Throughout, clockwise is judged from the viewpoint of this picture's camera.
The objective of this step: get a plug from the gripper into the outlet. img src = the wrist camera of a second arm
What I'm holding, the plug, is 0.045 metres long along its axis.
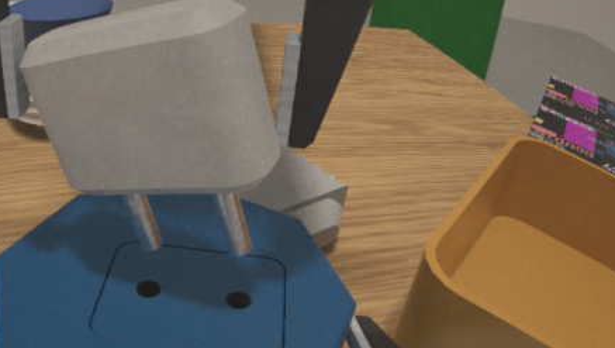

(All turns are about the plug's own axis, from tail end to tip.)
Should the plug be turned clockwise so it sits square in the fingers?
no
